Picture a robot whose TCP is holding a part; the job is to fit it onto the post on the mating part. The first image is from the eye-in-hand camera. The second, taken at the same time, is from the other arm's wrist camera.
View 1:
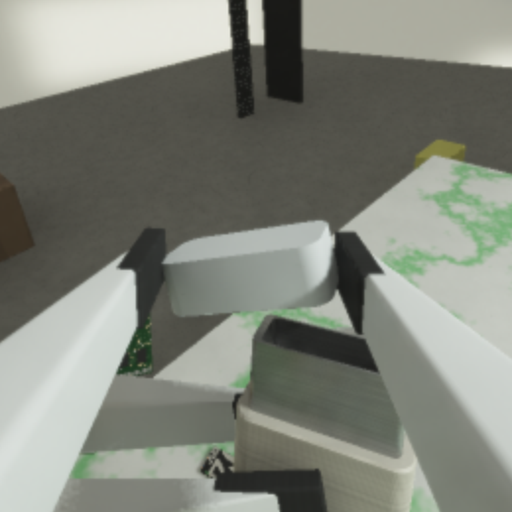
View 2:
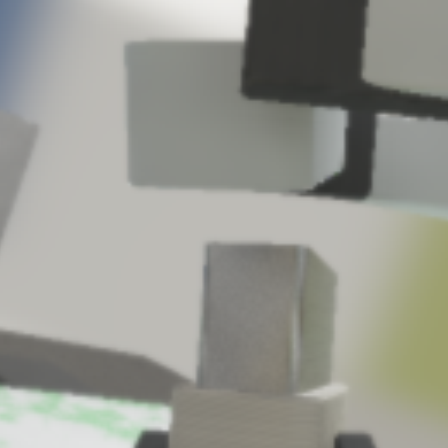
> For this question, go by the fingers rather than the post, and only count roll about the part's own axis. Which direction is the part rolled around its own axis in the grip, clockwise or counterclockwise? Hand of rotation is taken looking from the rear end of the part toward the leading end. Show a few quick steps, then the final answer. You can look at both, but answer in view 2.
Across its leading end, its midline runs from [178, 173] to [330, 177]
Square in the fingers, that would run from [174, 175] to [329, 176]
So it's rolled about 19° clockwise
Answer: Clockwise
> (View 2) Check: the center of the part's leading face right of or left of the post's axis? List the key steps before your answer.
Leading end at [252, 175], post at [280, 261]
Gap along the axis ≈ 8.9 mm
Pushed straight on, it lands at [248, 241]
Its miss has a component of 32.9 px left
Scale that way ≈ 6.75 px/mm
Offset = 32.9 / 6.75 = 4.9 mm
Answer: Left
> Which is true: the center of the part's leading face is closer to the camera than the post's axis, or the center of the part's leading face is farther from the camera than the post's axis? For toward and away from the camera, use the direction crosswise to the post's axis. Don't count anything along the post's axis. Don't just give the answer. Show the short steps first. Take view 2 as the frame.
View 2: leading end at [252, 175], post at [280, 261]
View 1: leading end at [255, 293], post at [330, 344]
Let g be the gap along the axis, d the offset away from view 2's camera, and s the offset to the right in view 2
s ≈ -4.9 mm
In view 2 it looks 11.3 mm out along the axis: 0.99 g - 0.12 d = 11.3
In view 1 it looks -21.1 mm across the axis (right is positive): 0.99 d + 0.12 s = -21.1
Solving: g = 8.9 mm, d = -20.7 mm
Answer: Closer
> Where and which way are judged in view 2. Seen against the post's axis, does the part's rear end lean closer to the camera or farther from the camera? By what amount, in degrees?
Closer, 17 degrees
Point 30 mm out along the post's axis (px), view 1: [340, 234]
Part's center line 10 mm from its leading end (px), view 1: [246, 259]
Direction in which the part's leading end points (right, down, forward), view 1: [0.24, 0.97, 0.07]
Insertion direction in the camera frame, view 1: [-0.05, 0.99, 0.16]
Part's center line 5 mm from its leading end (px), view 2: [253, 137]
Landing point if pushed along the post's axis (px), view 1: [253, 323]
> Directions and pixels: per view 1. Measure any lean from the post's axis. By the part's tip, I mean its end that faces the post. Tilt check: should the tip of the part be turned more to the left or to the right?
left
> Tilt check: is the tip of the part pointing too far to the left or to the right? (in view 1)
right
